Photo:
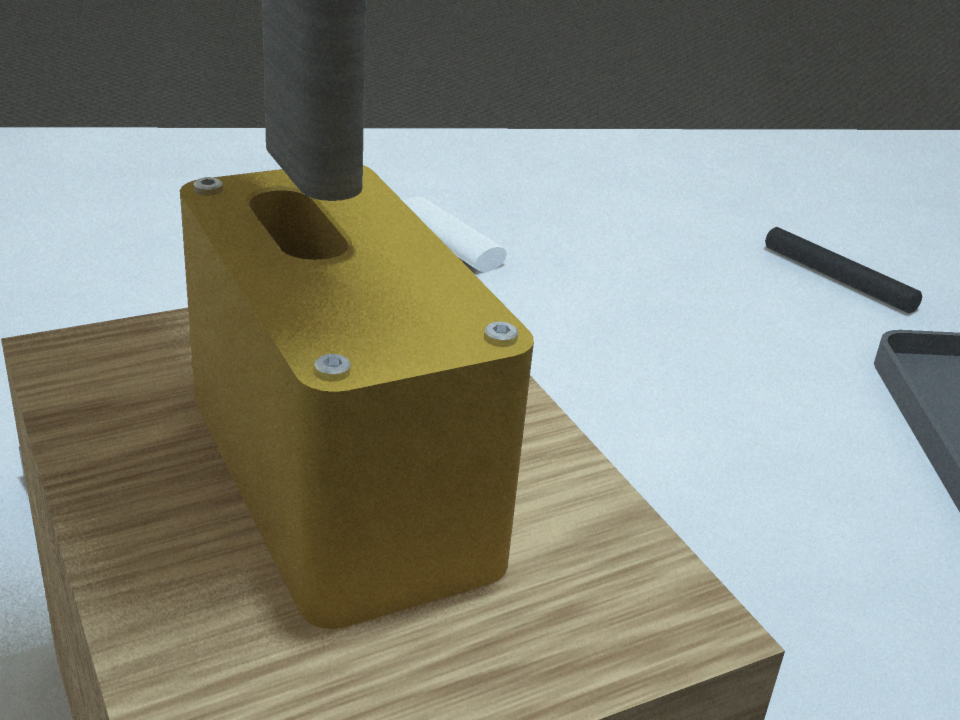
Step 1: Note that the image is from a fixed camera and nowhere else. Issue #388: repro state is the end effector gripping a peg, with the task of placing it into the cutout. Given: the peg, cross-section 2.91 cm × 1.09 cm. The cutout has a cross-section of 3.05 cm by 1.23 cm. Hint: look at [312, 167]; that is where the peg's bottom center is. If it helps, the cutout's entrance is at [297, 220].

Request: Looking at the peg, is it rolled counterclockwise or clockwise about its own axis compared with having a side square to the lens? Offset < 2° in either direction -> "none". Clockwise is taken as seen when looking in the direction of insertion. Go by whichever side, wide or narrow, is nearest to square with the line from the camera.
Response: Counterclockwise
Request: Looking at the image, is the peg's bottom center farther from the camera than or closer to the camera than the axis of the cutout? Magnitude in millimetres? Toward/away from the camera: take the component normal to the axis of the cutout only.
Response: 2.9 mm closer
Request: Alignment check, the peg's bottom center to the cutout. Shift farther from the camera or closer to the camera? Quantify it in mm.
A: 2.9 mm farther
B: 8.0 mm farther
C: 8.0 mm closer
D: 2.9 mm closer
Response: A
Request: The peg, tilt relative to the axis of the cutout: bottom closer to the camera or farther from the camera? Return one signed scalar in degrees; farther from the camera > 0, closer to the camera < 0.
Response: 0
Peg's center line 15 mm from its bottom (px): [312, 85]
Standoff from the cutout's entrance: 12.0 mm
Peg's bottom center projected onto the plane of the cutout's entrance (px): [313, 227]
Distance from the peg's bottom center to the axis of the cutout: 4.0 mm
